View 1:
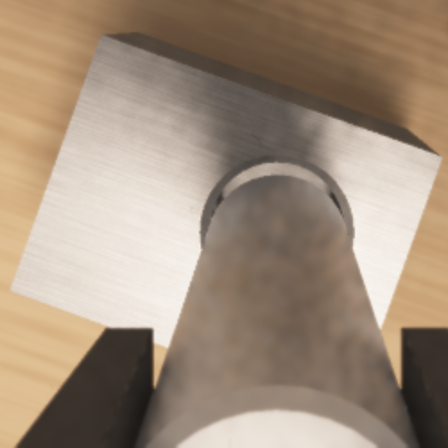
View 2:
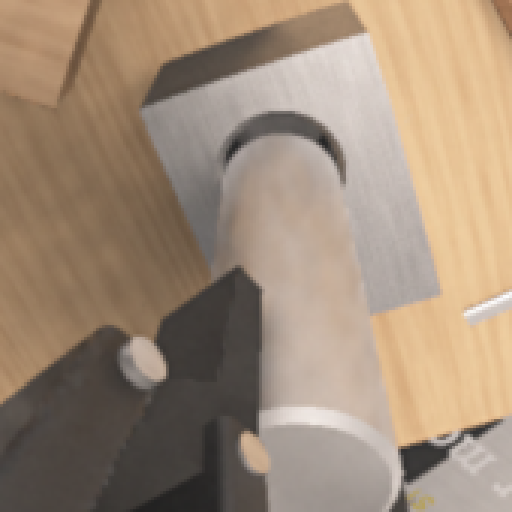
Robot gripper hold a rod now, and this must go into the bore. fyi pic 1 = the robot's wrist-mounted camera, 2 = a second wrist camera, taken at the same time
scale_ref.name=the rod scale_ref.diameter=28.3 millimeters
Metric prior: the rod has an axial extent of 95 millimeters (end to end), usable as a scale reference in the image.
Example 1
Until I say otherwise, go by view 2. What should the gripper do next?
It's lined up and straight, so slide it straight in.
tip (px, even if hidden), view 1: [277, 243]
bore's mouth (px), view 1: [277, 232]
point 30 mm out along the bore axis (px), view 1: [277, 278]
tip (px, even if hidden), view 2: [281, 187]
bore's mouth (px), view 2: [281, 173]
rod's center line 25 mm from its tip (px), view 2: [283, 236]
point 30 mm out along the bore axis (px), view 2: [283, 229]
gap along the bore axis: 0.0083 m
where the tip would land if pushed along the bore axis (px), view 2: [280, 173]
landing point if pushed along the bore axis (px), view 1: [277, 232]
